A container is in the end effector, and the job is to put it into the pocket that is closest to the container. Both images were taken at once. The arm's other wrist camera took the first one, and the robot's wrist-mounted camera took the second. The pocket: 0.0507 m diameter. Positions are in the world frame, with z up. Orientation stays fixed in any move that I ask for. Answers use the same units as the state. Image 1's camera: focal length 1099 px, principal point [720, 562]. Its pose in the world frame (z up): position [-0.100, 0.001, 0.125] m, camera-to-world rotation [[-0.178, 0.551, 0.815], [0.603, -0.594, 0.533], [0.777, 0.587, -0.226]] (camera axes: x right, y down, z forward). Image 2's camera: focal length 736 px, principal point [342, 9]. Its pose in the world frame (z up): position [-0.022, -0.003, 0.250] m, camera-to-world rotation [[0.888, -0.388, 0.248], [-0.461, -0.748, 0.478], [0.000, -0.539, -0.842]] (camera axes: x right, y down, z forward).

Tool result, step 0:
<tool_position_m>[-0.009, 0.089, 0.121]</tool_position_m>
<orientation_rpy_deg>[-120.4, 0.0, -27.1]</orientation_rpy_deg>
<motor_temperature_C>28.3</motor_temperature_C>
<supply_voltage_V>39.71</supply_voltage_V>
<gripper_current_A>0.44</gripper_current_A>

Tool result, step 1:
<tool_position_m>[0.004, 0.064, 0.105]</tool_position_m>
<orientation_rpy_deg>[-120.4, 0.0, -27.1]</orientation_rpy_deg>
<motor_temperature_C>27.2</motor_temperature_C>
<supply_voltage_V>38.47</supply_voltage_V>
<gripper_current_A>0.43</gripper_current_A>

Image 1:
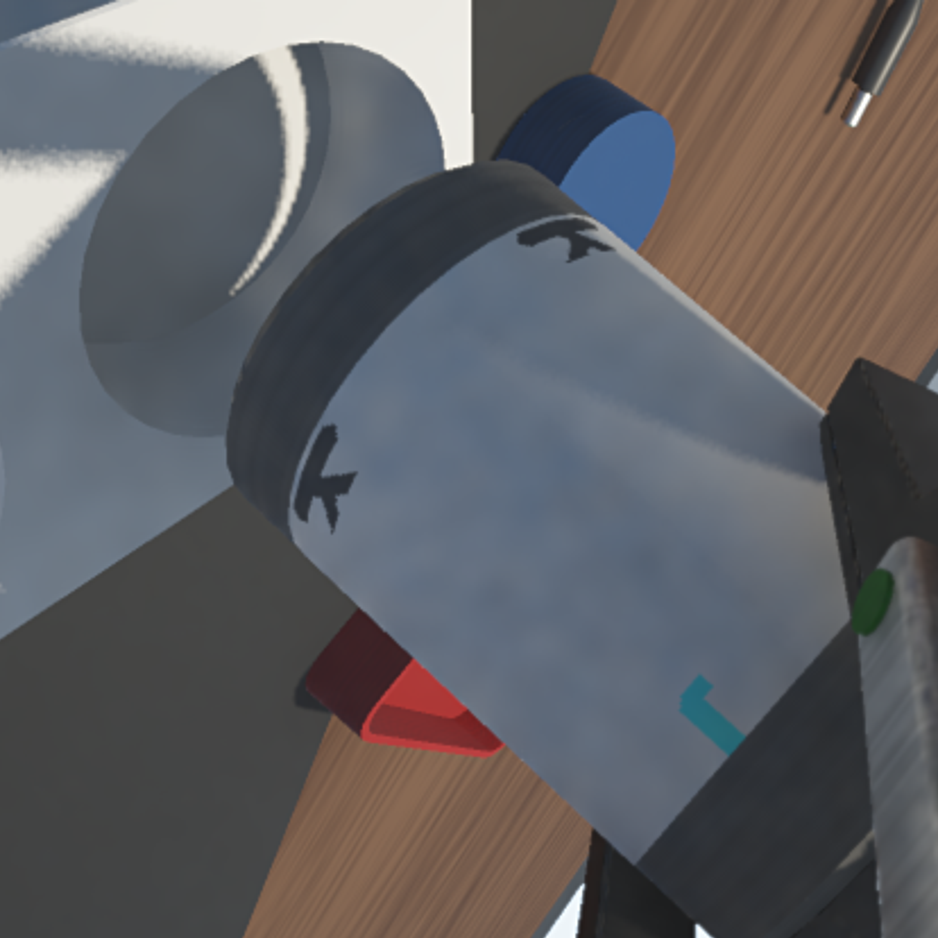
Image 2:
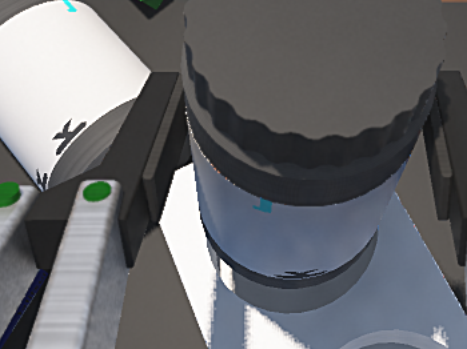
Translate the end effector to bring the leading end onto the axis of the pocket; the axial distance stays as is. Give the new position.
[0.003, 0.063, 0.105]
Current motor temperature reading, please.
27.2 C
